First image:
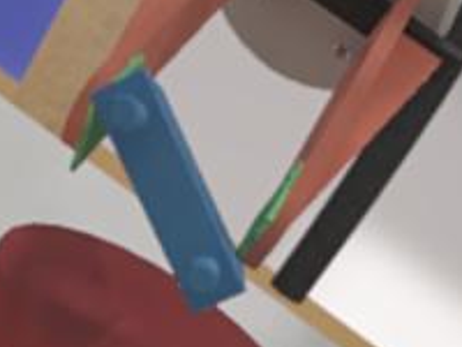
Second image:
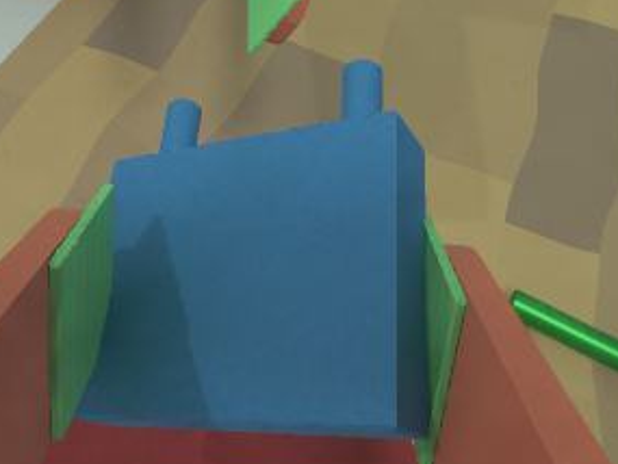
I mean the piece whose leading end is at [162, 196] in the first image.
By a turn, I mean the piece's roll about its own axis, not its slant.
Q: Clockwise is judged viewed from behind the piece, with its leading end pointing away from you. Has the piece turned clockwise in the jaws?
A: no
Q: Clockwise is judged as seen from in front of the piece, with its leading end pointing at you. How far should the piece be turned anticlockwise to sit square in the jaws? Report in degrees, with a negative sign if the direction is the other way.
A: 32
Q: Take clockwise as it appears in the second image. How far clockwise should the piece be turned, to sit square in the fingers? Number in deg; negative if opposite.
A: 32
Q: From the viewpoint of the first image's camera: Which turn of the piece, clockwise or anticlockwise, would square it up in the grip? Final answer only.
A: anticlockwise
